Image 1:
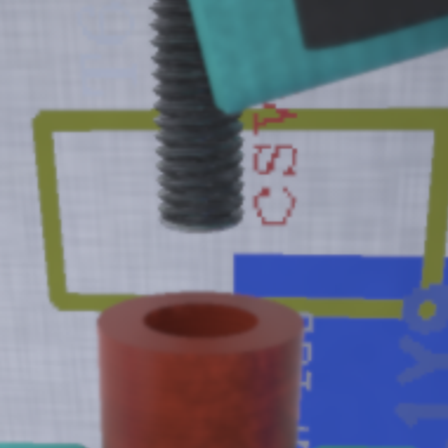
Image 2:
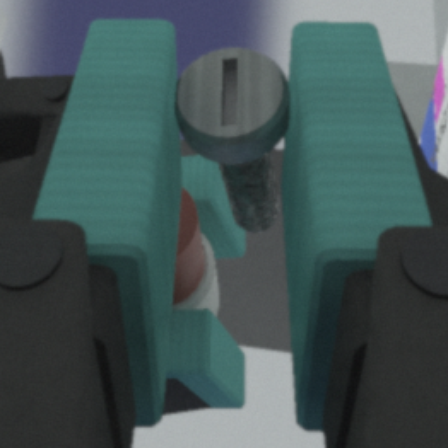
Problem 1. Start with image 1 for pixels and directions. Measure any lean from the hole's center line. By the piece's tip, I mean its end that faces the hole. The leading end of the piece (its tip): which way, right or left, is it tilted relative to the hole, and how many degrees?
Right, 2°
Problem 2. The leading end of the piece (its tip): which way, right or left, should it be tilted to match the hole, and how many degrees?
Left, 2°
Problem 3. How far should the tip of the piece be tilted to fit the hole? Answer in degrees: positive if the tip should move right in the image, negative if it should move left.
-2°
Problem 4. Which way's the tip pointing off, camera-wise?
Away from the camera.
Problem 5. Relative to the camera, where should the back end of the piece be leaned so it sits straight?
Away from the camera
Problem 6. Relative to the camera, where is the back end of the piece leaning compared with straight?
Toward the camera
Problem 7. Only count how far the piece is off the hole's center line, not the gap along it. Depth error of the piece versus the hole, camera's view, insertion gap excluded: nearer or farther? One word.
farther
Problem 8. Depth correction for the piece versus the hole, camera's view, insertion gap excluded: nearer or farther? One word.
nearer
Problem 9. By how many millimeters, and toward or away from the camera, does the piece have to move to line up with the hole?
13 mm toward the camera.
